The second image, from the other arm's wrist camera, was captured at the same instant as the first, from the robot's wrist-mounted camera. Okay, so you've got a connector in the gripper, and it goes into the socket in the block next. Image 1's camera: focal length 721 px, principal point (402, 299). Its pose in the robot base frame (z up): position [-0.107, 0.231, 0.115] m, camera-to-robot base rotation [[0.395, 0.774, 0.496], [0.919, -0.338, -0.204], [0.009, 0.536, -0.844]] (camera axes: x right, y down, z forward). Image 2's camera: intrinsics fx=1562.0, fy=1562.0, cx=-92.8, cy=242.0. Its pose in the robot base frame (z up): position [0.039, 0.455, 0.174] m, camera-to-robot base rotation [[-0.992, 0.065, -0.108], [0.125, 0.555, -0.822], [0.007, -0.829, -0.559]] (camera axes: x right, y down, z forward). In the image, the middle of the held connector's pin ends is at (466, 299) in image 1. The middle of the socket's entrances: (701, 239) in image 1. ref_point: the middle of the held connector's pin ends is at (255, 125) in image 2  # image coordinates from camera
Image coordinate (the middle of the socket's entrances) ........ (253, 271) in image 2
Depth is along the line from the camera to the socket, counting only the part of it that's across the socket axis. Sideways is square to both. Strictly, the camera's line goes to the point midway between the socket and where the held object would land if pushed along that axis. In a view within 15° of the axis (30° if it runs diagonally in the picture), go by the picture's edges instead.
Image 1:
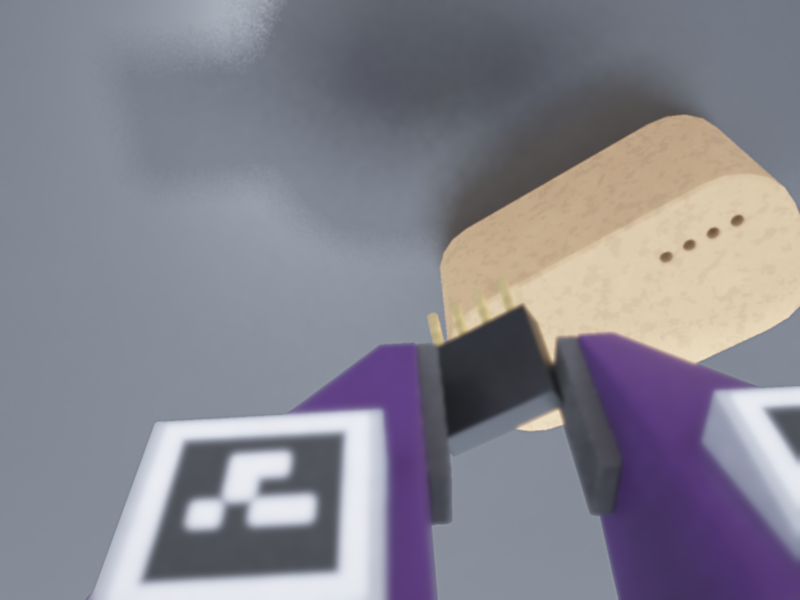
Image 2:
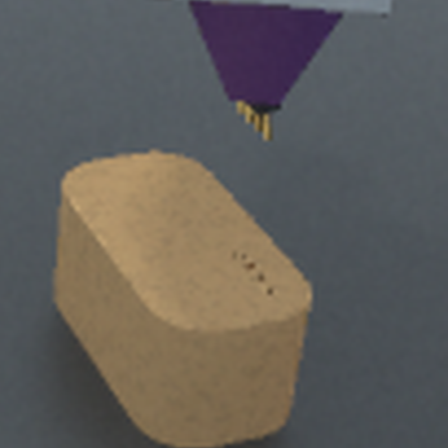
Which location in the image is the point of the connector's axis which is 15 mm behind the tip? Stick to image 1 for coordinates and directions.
(491, 388)
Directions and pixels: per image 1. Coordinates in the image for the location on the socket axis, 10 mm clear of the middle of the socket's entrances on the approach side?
(729, 275)
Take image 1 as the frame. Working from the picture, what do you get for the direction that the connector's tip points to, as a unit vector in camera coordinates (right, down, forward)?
[-0.14, -0.71, 0.69]
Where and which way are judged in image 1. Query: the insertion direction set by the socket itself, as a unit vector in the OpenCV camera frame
[-0.01, -0.54, 0.84]
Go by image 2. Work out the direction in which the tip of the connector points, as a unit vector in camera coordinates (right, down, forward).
[0.25, 0.77, 0.59]
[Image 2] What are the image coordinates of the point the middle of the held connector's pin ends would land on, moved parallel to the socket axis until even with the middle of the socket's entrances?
(249, 167)
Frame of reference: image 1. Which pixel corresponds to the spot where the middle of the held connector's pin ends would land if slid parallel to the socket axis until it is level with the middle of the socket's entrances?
(460, 266)
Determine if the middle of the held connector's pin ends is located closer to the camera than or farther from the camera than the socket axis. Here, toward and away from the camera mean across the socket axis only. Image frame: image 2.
farther
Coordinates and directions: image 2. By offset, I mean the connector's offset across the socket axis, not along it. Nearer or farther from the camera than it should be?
farther
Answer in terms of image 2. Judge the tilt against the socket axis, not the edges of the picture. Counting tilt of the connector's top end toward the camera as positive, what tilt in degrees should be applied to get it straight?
-8°
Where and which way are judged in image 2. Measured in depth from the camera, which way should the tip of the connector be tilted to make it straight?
Toward the camera
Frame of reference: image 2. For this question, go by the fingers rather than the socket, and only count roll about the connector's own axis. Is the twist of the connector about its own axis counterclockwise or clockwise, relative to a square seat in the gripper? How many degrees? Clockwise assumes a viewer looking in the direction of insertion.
29° counterclockwise
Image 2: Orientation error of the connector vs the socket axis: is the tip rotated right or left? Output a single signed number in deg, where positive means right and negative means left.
13
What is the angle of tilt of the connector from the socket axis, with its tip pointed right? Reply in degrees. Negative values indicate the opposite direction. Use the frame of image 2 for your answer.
13
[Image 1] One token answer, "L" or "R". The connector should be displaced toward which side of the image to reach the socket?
R
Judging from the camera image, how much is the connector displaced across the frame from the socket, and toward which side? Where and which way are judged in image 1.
31.8 mm toward the left
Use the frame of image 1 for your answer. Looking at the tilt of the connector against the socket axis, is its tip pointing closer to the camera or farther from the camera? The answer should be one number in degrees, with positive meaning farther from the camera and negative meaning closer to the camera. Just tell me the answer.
-15
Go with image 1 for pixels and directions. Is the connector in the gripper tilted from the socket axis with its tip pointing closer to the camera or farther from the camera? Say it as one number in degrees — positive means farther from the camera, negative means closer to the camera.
-15
